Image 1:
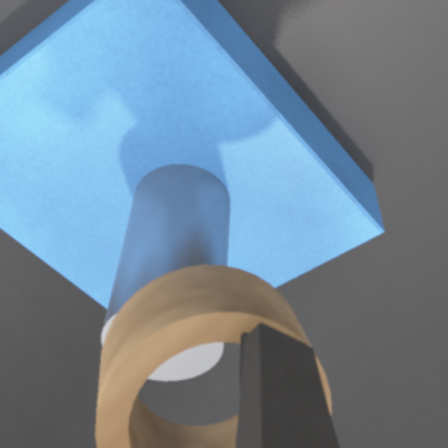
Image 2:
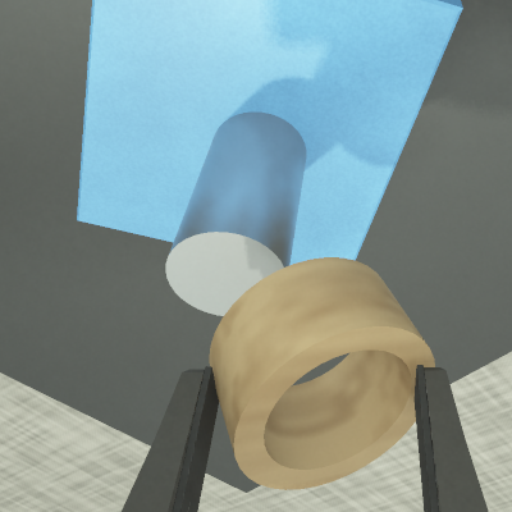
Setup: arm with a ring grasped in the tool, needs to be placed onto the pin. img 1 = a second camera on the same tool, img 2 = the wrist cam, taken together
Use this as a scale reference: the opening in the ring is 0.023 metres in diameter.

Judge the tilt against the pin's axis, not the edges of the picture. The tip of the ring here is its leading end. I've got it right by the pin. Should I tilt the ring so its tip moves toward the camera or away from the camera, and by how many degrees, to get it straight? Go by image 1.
Tip toward the camera, 25°
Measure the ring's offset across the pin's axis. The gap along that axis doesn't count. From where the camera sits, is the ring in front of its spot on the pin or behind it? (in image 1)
in front
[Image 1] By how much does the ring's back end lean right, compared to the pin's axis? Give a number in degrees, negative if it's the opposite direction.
7
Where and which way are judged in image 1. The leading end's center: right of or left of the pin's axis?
right
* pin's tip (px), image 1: x=162, y=343
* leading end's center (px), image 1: x=204, y=359
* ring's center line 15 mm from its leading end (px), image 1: x=216, y=418
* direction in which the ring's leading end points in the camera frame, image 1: [-0.17, -0.20, 0.97]
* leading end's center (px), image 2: x=304, y=334
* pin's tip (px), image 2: x=226, y=276
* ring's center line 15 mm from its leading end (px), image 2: x=338, y=407
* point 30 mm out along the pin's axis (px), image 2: x=184, y=436
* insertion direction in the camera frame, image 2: [0.02, -0.55, 0.83]
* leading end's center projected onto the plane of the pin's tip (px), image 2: x=310, y=277
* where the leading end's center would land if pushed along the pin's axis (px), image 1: x=208, y=297
